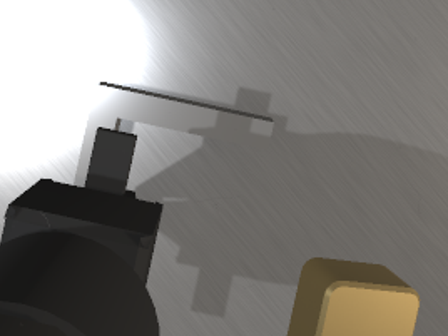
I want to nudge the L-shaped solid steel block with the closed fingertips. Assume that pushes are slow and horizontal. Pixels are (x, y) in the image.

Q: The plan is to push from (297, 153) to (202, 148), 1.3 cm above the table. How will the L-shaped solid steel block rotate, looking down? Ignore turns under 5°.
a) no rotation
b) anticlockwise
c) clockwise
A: a
